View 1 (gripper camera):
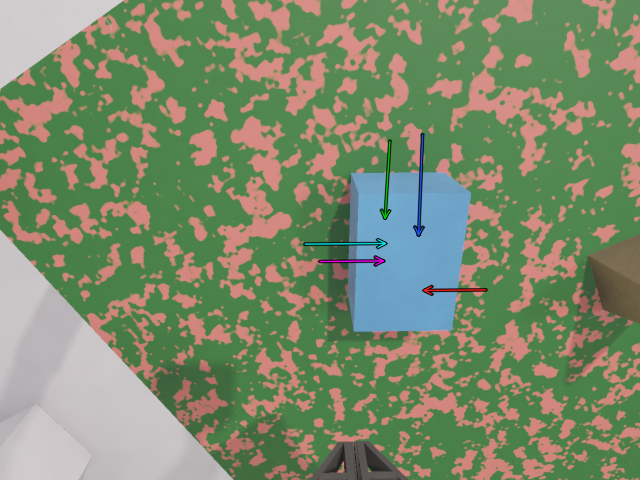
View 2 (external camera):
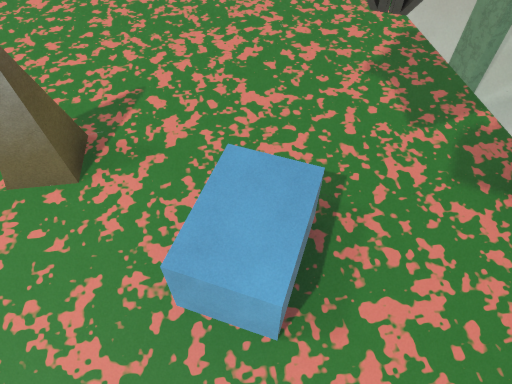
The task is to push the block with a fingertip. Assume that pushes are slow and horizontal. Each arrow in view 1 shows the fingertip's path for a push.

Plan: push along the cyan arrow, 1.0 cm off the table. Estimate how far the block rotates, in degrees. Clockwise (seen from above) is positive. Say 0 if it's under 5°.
0
